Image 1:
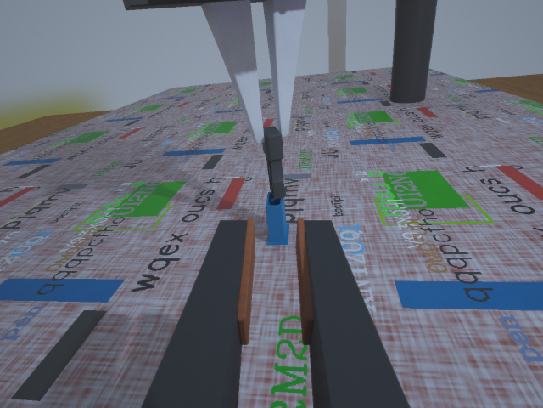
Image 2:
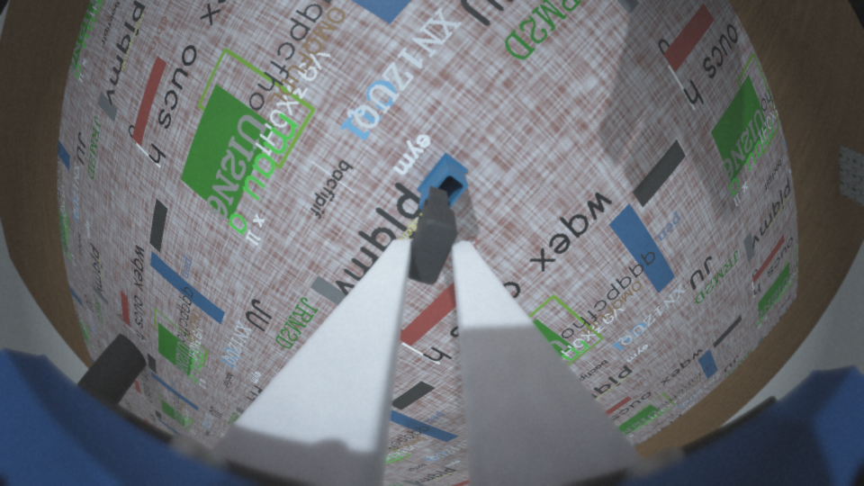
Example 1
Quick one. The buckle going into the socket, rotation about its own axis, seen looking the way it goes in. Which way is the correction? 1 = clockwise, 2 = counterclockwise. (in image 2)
1
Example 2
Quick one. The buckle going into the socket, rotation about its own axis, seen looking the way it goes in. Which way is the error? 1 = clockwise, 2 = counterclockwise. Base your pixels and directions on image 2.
2
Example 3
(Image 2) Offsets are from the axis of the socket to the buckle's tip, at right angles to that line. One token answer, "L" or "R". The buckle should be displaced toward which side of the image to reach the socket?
R
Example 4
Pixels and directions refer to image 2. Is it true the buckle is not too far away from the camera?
No
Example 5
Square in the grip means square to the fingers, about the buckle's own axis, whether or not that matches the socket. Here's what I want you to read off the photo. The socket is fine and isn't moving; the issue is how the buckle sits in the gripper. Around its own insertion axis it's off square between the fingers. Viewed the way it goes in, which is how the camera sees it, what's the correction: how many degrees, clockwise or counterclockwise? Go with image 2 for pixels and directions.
19 degrees counterclockwise
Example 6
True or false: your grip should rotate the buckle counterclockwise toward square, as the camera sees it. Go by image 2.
True
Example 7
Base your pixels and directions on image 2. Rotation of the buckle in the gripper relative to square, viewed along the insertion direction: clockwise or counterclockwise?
Clockwise
